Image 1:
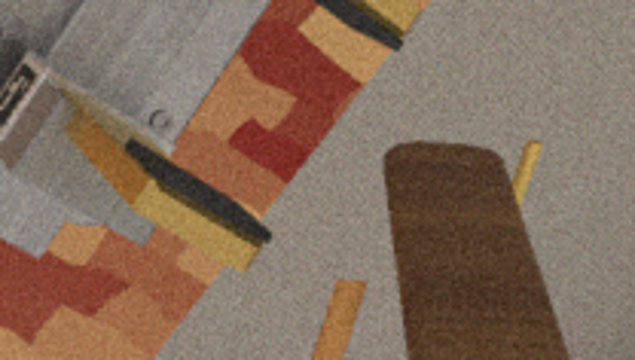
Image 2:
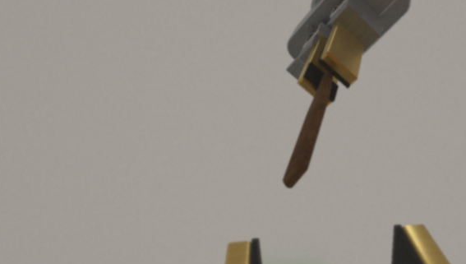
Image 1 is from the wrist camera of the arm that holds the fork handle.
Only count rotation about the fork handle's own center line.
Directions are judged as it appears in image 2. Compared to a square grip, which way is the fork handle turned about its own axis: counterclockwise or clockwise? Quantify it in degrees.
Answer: counterclockwise, 9°
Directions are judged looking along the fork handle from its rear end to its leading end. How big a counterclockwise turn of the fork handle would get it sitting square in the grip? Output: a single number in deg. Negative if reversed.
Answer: 9
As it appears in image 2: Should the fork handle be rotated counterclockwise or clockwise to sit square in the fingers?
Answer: clockwise
